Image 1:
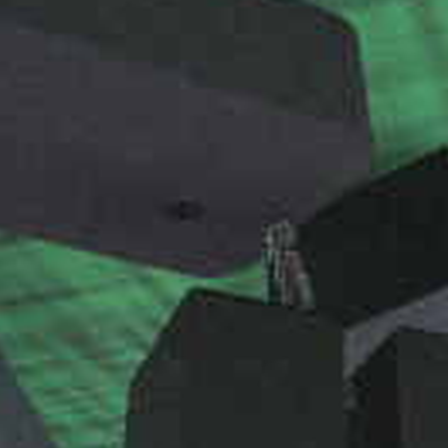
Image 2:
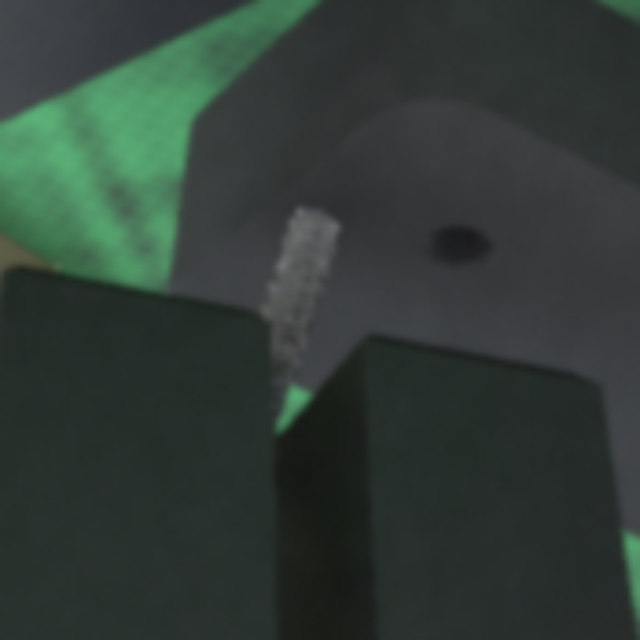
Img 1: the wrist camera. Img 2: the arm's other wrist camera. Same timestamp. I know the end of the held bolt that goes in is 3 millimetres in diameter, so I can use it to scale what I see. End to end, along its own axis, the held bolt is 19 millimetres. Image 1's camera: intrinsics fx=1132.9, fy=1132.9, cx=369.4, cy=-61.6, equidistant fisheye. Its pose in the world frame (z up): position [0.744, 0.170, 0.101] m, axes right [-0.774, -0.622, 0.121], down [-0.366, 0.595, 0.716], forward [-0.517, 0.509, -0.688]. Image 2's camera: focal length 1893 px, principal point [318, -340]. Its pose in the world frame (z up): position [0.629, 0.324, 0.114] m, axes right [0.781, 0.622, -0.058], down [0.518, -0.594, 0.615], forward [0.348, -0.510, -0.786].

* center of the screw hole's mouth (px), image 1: [184, 213]
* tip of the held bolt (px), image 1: [276, 228]
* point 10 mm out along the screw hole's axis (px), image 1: [187, 307]
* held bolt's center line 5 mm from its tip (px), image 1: [290, 275]
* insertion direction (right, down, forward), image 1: [-0.12, -0.72, 0.69]
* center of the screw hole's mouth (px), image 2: [458, 248]
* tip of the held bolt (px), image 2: [315, 227]
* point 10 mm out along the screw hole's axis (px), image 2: [458, 401]
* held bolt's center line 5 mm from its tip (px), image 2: [294, 291]
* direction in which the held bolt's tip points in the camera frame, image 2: [0.24, -0.48, 0.85]
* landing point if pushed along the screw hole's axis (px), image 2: [316, 213]
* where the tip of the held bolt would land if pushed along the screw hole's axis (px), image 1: [275, 220]

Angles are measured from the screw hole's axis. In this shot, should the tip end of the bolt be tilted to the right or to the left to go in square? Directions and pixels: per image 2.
It should be tilted to the left.

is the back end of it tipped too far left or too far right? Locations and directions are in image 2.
left

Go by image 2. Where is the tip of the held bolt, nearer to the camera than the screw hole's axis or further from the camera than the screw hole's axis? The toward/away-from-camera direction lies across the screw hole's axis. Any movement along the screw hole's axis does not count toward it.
nearer

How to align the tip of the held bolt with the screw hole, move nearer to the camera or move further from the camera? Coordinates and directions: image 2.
further

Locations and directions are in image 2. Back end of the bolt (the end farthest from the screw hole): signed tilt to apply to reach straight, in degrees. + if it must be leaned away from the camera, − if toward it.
8°

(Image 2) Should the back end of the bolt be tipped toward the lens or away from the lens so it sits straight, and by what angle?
Away from the lens, 8°

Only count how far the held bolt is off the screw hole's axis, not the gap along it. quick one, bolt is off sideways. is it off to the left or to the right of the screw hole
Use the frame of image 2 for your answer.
to the left
